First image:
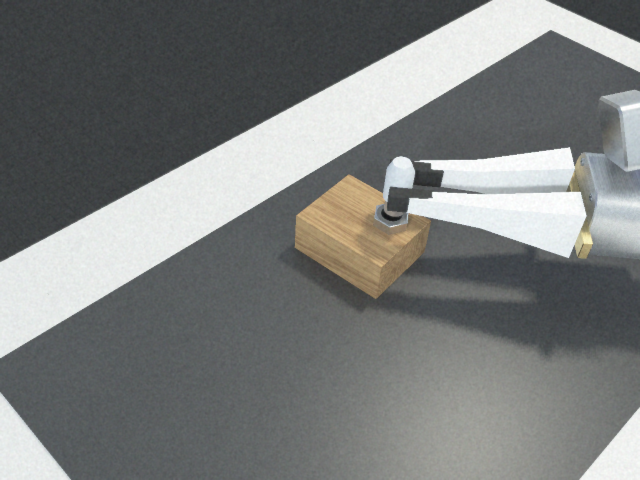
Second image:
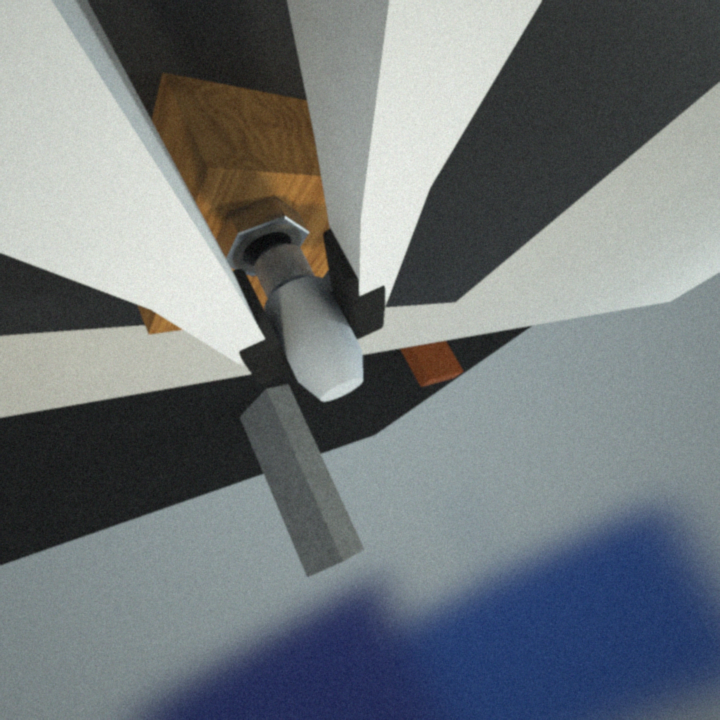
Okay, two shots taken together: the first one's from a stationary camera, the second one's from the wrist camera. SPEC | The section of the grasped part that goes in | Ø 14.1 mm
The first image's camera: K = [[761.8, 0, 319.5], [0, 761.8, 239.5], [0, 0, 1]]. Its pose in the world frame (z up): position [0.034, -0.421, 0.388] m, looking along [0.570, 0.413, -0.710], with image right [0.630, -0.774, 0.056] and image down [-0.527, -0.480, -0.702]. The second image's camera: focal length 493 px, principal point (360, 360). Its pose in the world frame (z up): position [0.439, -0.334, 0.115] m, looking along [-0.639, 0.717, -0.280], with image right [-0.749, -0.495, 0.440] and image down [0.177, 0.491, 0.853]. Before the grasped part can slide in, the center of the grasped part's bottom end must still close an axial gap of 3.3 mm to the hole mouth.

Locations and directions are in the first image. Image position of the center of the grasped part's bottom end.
(393, 211)

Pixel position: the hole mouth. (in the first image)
(391, 213)

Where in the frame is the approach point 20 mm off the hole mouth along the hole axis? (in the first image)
(395, 191)

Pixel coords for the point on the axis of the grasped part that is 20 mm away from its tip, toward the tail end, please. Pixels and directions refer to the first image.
(397, 189)

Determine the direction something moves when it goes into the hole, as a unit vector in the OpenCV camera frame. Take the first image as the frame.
[-0.06, 0.70, 0.71]

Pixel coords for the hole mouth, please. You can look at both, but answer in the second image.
(267, 249)

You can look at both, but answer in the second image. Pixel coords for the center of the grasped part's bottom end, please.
(275, 255)

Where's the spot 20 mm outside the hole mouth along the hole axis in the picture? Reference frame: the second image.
(296, 308)

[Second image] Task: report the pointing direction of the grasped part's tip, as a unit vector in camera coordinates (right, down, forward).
[-0.44, -0.85, 0.28]

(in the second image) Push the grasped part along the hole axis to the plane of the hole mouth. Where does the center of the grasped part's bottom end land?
(270, 245)

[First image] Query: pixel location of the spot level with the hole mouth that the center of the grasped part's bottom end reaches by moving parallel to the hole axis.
(393, 215)

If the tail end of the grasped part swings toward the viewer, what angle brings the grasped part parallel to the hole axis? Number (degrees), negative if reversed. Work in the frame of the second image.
0

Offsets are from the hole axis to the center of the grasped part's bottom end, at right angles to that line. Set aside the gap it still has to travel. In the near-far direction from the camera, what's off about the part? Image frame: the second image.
It's too near the camera.

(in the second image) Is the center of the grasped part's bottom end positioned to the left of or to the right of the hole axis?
Right

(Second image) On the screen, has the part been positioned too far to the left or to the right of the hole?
It has been positioned too far to the right.
